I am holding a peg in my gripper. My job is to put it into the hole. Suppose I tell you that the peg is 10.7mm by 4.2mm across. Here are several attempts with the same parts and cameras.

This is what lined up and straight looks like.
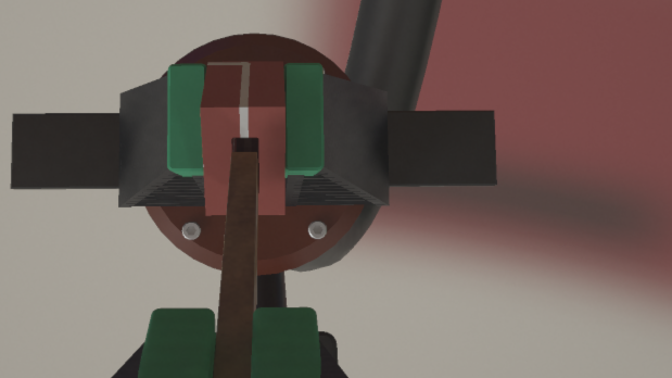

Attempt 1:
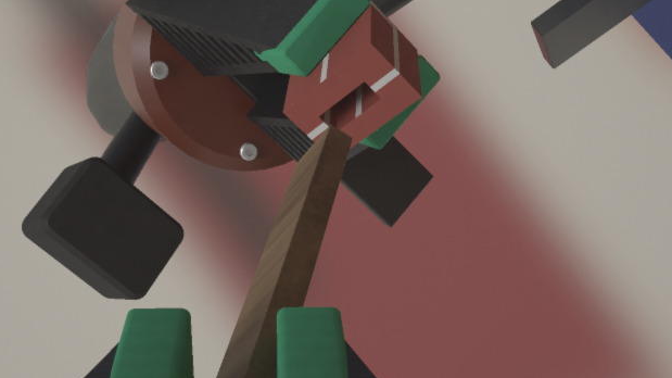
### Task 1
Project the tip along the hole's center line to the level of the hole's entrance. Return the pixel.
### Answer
x=329, y=93

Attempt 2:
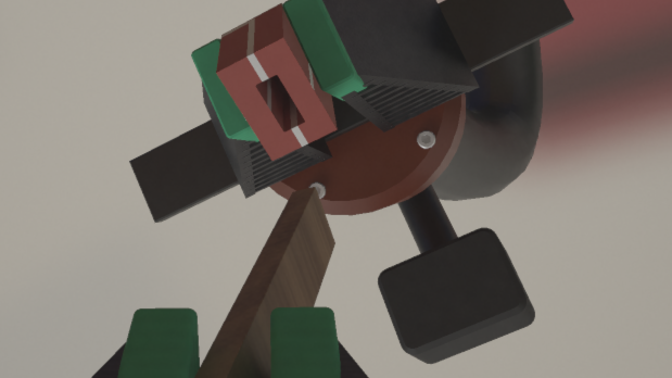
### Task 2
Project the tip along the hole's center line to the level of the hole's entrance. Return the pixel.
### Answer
x=307, y=154

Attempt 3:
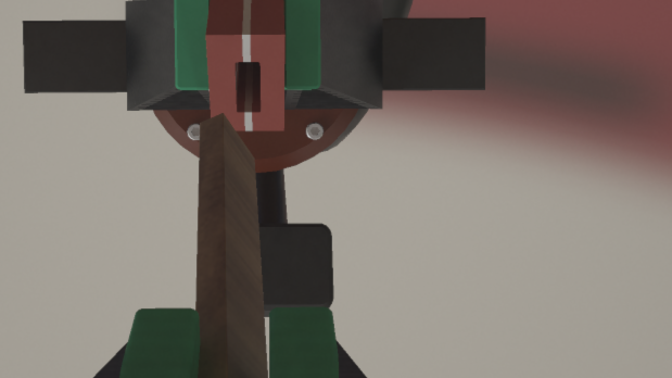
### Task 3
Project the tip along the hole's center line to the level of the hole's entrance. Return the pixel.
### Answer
x=232, y=68

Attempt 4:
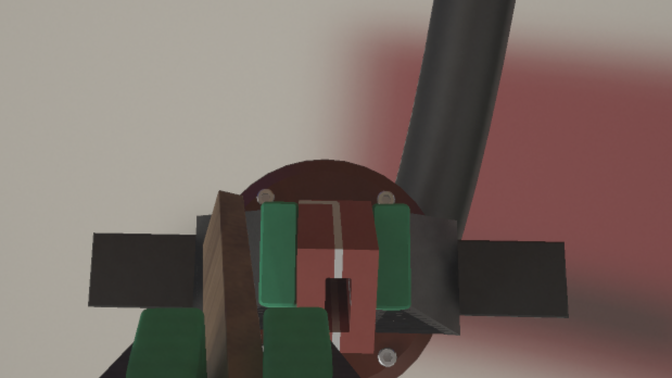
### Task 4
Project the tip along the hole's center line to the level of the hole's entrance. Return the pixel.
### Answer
x=223, y=219

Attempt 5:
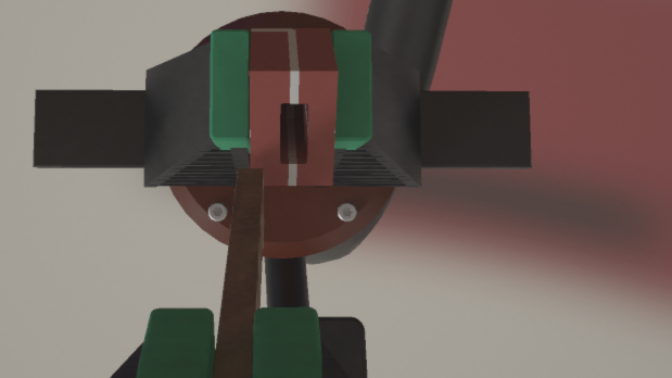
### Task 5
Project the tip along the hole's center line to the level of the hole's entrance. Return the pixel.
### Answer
x=251, y=188

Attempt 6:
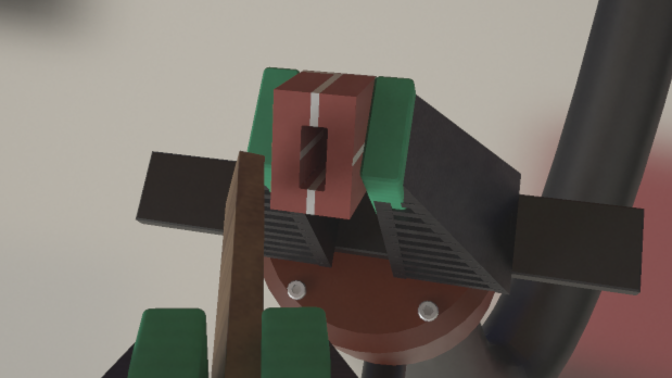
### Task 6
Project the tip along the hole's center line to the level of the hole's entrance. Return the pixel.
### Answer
x=256, y=170
